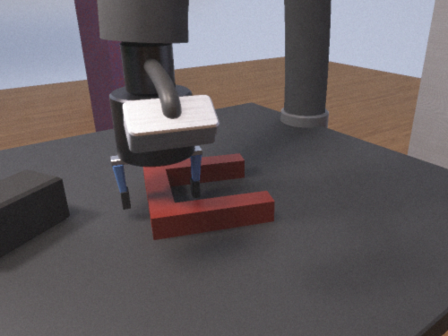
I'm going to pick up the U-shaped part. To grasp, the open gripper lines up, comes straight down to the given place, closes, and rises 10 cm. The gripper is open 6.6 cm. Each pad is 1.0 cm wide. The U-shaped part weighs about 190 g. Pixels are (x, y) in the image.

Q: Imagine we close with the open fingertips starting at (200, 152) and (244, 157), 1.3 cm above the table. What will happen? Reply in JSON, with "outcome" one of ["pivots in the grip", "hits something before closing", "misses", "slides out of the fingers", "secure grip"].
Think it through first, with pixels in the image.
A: Way in: clear.
Between the pads: nothing. They close 1.0 cm to the side of it.
Answer: {"outcome": "misses"}
